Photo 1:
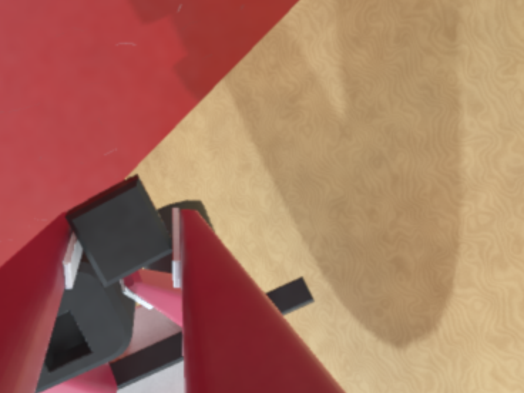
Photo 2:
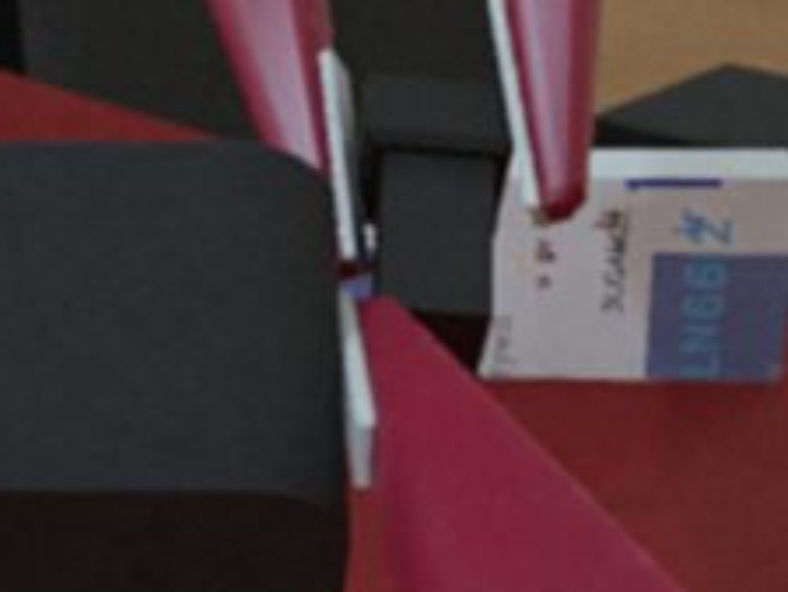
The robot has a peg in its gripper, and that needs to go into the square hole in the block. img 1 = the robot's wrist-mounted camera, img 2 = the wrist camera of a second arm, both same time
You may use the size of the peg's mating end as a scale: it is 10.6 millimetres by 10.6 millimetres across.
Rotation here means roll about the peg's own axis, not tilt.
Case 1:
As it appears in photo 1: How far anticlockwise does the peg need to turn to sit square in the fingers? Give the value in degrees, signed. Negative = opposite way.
-27
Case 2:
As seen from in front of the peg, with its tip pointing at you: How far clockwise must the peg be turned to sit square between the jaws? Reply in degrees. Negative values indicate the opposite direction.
-27
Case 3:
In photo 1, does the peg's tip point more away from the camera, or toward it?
Away
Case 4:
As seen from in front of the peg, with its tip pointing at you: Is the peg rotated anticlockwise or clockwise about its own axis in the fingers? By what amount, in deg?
Clockwise, 27°
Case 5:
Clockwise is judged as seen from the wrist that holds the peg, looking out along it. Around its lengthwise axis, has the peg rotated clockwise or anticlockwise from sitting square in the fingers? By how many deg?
Anticlockwise, 27°
